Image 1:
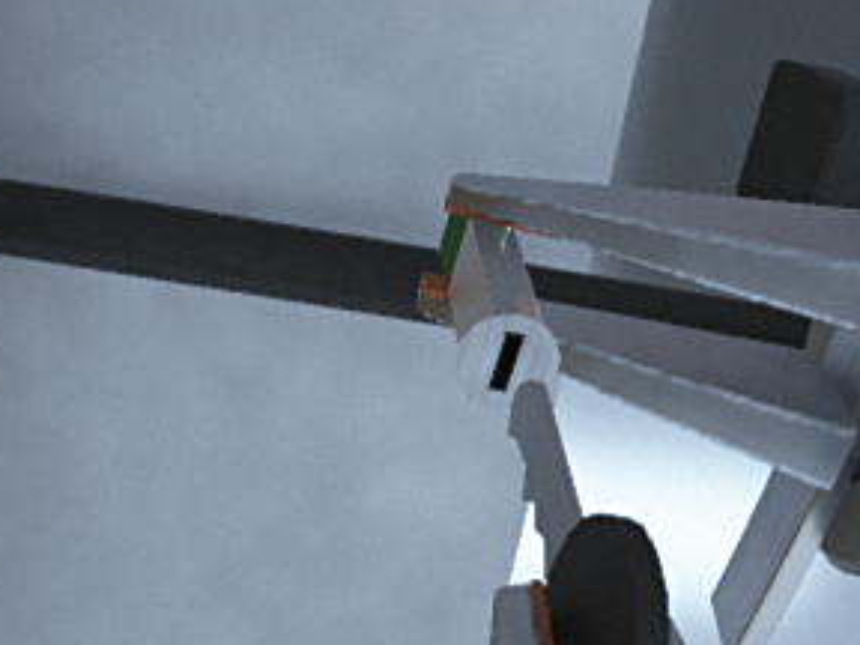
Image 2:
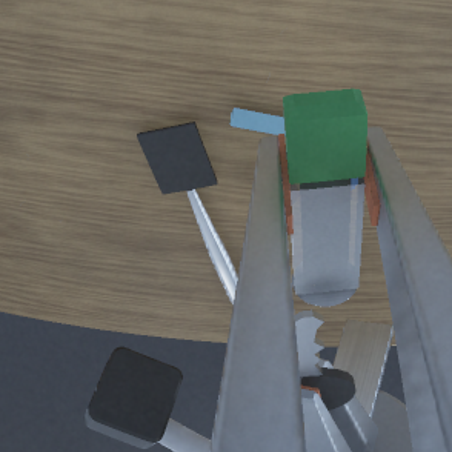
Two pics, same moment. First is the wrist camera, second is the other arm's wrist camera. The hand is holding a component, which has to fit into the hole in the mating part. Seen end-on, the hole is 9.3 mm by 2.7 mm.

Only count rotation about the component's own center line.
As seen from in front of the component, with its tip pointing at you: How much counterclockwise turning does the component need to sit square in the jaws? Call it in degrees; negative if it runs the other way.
-21
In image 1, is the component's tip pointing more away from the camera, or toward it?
Away
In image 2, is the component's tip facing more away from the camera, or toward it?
Toward
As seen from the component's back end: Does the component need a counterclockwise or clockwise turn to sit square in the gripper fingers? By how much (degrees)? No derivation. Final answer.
Counterclockwise, 21 degrees
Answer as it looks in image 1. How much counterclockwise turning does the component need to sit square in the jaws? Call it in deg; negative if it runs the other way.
21
